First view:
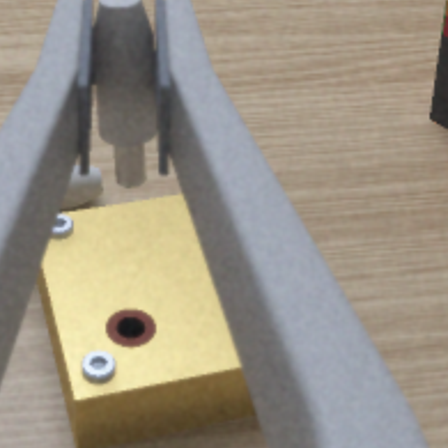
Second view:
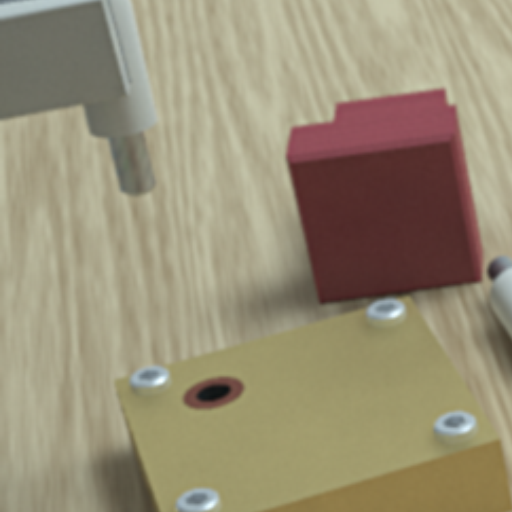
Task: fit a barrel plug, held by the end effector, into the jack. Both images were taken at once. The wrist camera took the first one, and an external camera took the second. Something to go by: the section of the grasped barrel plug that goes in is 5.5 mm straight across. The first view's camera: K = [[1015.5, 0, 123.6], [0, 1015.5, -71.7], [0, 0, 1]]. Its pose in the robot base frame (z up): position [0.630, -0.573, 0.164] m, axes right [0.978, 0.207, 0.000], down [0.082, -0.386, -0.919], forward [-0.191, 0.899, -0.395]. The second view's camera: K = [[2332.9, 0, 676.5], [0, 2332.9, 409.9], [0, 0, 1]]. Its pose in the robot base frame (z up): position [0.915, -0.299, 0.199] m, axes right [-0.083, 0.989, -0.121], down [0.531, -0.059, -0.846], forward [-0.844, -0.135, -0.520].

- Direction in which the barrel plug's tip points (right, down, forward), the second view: [0.11, 0.87, 0.47]
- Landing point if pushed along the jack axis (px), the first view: (130, 340)
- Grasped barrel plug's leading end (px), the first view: (131, 182)
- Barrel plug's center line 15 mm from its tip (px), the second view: (117, 100)

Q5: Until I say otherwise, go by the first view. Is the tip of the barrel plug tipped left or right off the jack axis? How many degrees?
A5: Right, 3°

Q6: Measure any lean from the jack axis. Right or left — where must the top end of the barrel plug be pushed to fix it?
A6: It must be pushed to the right.
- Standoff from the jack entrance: 37 mm

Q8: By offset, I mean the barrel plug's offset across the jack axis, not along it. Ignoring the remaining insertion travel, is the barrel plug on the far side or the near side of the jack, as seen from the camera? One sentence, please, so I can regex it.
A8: It is on the near side.

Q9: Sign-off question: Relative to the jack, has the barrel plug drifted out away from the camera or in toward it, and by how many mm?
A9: In toward the camera, 3 mm
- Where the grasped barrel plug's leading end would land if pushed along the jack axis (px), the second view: (194, 396)
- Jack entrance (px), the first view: (130, 327)
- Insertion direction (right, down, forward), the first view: [0.00, 0.92, 0.39]
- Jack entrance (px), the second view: (213, 393)
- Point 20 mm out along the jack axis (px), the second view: (185, 285)
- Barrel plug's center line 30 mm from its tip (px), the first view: (122, 33)
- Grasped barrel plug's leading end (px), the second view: (139, 191)
